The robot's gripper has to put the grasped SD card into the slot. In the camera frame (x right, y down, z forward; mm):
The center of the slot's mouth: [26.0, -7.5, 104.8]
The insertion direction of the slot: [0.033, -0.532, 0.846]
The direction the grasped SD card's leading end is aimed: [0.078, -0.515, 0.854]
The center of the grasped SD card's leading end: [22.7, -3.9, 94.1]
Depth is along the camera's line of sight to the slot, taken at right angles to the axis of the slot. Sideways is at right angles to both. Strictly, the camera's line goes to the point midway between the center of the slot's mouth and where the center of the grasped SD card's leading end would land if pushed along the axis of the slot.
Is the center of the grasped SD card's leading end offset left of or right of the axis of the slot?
left

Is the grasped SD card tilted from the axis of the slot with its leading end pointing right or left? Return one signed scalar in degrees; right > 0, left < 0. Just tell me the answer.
2

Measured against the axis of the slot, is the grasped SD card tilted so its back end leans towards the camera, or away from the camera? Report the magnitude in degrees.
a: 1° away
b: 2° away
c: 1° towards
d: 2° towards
d

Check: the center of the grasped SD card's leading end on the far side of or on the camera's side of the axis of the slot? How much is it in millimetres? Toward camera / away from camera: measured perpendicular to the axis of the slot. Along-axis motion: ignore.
4 mm to the camera's side
